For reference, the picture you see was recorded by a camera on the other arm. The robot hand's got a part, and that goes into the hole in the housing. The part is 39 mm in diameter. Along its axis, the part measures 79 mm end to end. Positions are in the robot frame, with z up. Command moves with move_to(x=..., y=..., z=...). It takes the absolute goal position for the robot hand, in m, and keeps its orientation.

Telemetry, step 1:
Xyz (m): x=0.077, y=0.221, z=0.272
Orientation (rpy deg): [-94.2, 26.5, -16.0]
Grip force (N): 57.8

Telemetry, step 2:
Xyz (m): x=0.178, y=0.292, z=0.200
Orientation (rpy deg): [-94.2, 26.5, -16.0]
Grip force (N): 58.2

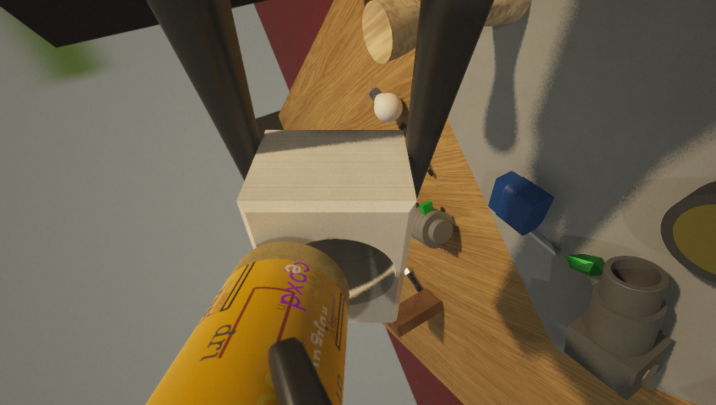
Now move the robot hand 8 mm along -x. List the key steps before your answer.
Now at x=0.178, y=0.292, z=0.200
Move by x=-0.008, y=0.000, z=0.000
x: 0.178 - 0.008 = 0.170
y: 0.292 + 0.000 = 0.292
z: 0.200 + 0.000 = 0.200
Answer: move_to(x=0.170, y=0.292, z=0.200)

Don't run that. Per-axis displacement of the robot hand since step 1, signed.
x=0.101, y=0.071, z=-0.072

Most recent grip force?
58.2 N
